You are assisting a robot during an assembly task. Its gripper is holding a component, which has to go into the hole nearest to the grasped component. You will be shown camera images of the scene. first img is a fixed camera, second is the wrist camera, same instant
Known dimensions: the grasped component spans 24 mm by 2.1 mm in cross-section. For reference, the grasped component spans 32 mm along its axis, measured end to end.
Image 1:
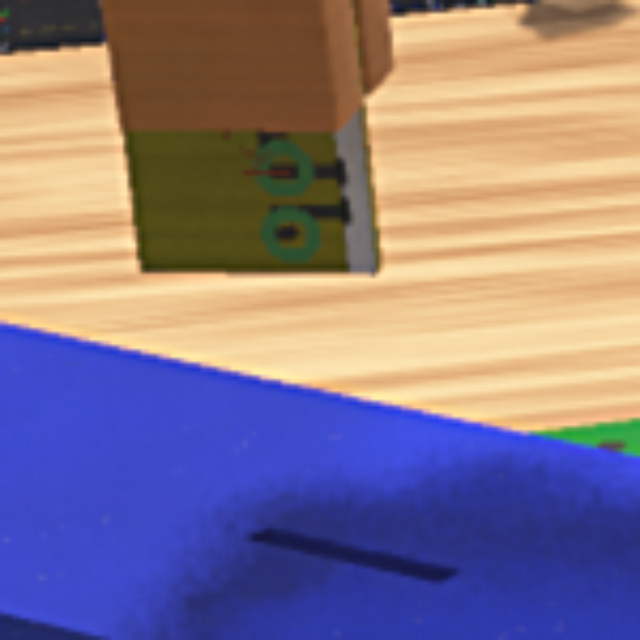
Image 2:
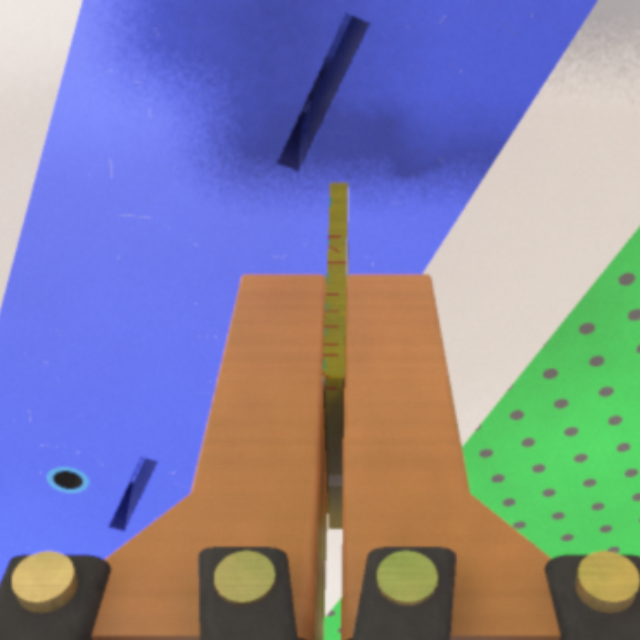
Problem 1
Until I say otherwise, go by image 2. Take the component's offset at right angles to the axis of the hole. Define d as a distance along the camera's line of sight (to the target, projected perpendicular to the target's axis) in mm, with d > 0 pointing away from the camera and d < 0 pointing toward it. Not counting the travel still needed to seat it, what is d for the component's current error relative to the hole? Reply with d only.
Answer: 4.8

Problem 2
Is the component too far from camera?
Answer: Yes

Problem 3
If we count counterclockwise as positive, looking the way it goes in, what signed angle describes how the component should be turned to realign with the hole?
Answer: -25°

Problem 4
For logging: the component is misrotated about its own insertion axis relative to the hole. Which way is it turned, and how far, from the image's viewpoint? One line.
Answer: counterclockwise 25 degrees

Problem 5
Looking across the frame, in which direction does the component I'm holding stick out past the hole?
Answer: To the right.

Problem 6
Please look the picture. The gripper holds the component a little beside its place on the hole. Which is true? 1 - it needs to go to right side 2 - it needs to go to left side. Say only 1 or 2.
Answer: 2
